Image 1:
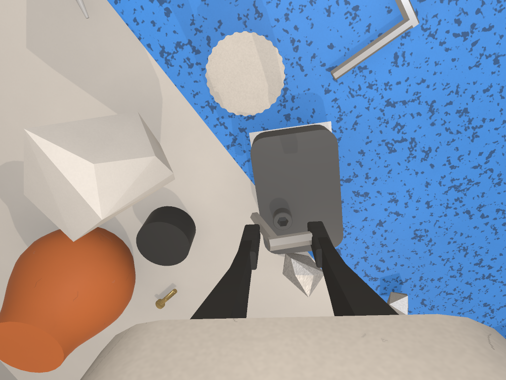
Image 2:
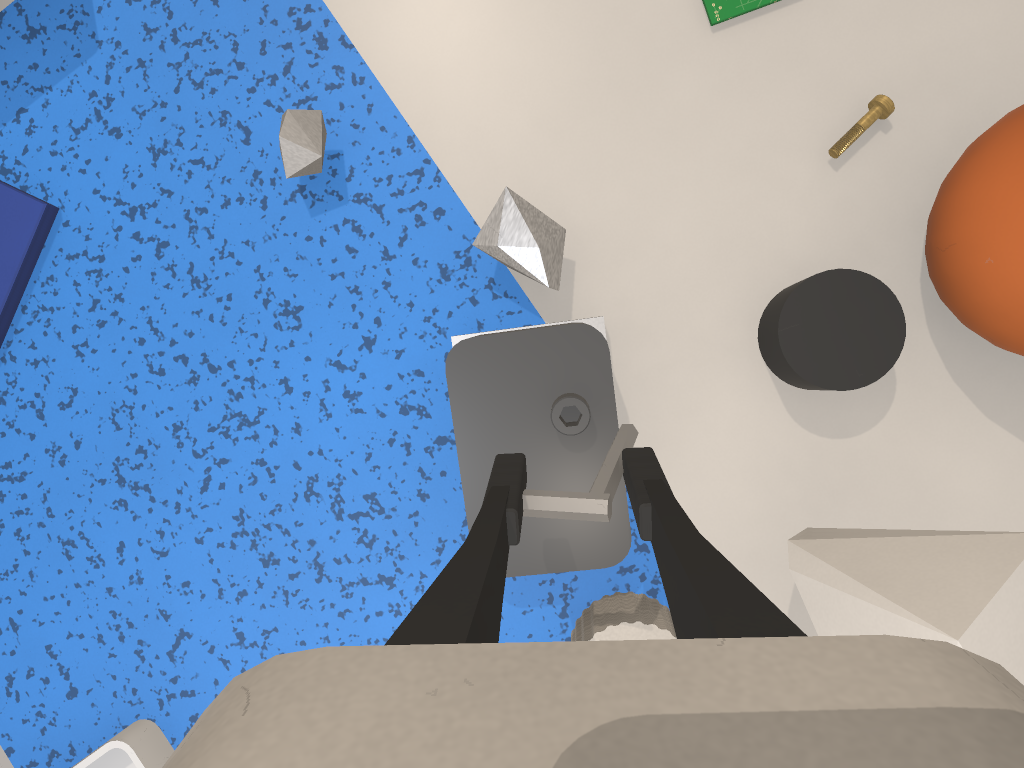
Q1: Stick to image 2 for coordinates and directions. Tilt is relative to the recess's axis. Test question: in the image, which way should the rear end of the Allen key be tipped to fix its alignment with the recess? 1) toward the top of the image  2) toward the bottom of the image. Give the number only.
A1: 1
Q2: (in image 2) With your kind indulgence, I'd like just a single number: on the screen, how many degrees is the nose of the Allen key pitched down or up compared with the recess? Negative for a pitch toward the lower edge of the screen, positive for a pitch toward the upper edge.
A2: +10°
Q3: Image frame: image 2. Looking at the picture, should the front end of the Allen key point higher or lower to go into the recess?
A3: lower
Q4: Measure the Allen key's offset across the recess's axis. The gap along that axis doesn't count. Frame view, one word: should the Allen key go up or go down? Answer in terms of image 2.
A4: up
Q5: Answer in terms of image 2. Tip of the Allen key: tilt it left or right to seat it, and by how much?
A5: Left by 14°
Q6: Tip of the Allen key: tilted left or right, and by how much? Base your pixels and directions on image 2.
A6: Right by 14°
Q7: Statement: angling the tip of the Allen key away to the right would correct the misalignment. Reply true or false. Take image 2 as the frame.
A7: false
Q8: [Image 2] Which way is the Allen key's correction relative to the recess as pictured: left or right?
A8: Left
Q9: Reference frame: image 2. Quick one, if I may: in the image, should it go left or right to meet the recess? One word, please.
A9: left
